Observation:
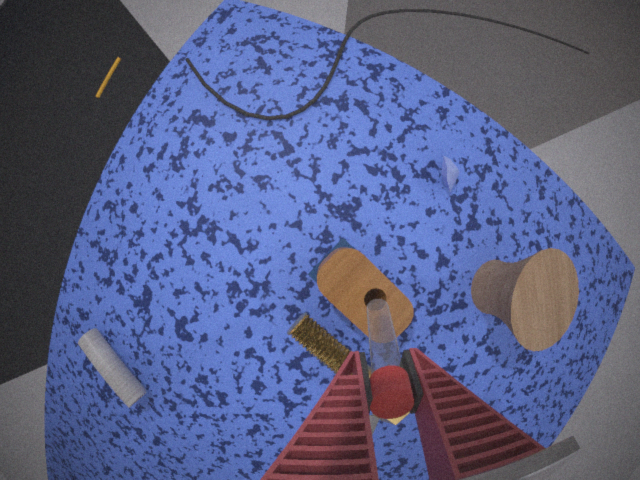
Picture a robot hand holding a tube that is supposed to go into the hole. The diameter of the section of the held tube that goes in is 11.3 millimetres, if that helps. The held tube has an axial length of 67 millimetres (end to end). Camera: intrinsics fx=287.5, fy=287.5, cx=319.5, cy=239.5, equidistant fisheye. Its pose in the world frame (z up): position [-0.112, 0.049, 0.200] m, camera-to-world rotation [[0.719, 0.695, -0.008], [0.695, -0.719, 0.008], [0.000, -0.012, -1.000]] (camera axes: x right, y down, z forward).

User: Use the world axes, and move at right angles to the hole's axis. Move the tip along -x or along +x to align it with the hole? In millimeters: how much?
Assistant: 2.2 mm +x
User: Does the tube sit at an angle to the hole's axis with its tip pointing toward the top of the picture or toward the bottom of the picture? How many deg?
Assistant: 14 deg up
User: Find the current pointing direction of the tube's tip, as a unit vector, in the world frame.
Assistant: [-0.10, 0.25, -0.96]
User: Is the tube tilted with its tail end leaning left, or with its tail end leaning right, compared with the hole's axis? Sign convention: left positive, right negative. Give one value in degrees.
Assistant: 6
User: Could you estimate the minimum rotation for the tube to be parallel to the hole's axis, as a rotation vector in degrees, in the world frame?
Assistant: [-15, -6, 0]
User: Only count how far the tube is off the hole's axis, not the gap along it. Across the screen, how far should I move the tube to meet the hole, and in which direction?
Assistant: 3.1 mm to the right
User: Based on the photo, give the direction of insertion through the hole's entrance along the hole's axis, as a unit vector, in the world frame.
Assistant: [0.00, 0.00, -1.00]
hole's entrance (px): (375, 299)
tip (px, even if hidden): (377, 307)
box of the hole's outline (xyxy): [364, 288, 386, 310]
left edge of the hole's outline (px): (364, 299)
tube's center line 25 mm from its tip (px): (381, 334)
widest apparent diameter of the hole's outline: 23 px
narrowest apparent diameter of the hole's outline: 22 px
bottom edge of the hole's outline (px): (375, 310)
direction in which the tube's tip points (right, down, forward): [0.11, -0.24, 0.97]
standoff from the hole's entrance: 21.9 mm
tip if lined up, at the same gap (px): (383, 307)
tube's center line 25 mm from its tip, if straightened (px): (389, 320)
